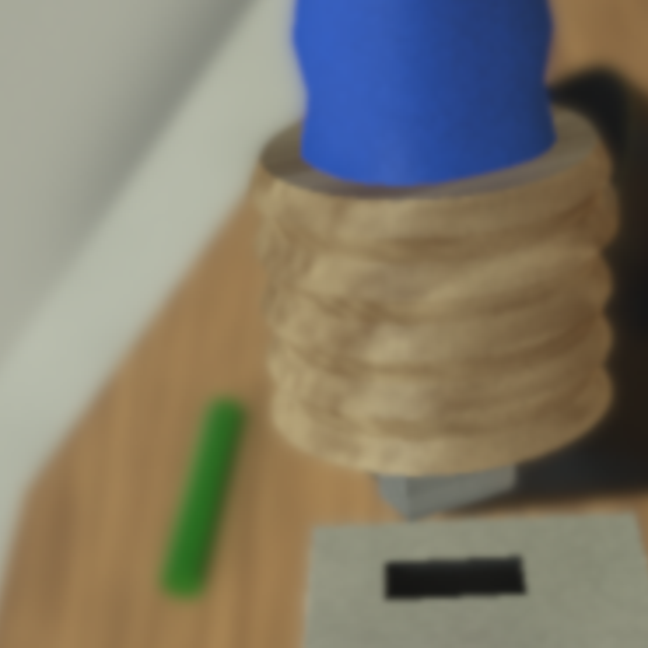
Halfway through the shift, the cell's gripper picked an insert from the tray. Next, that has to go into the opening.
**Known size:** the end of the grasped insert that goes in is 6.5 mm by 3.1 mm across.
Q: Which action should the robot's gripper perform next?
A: Roll the insert 30 degrees clockwise, as seen from its rear end. Then slide it straight in.

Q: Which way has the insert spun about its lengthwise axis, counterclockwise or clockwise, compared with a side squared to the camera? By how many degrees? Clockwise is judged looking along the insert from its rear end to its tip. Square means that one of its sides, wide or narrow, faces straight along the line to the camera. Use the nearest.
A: 30 degrees counterclockwise
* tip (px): (447, 494)
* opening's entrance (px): (454, 577)
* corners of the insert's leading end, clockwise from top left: (378, 500), (483, 465), (515, 487), (408, 524)
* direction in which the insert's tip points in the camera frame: [0.03, 0.87, 0.49]
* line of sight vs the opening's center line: 59 degrees
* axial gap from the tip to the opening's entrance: 5.0 mm
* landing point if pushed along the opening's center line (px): (450, 576)
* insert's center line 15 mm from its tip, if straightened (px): (437, 220)
